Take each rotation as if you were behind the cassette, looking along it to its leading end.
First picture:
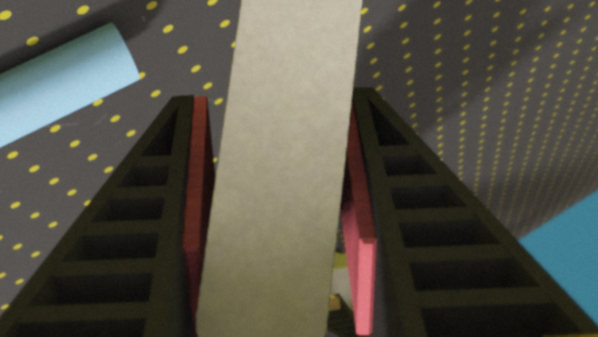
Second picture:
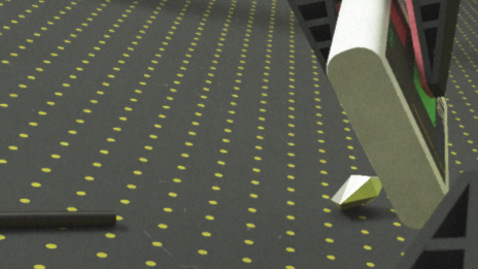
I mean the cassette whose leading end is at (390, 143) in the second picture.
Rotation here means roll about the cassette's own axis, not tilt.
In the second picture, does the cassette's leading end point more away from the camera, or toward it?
toward

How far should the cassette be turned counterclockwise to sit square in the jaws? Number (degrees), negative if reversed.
9.8

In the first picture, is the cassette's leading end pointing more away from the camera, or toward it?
away
